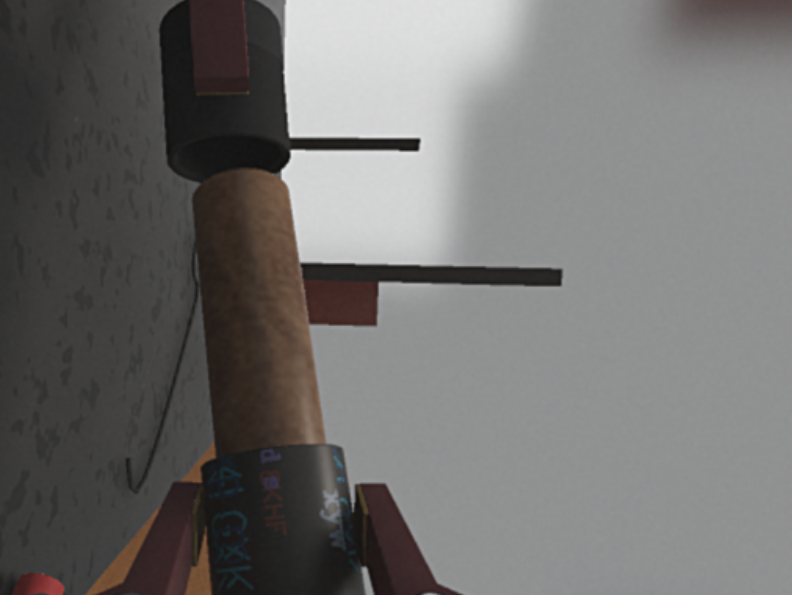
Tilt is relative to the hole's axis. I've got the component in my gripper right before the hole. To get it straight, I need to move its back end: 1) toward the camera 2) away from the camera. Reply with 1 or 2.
2
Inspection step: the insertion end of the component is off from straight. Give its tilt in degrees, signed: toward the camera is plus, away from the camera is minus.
-11°
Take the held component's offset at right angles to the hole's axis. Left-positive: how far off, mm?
-3 mm
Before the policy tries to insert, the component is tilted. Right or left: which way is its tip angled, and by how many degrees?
Left, 2 degrees
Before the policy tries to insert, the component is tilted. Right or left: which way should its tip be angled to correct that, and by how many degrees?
Right, 2 degrees
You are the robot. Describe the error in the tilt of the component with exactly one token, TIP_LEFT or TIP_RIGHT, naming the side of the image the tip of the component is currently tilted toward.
TIP_LEFT
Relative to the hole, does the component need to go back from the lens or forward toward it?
Forward toward the lens, 3 mm.
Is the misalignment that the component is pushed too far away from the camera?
Yes
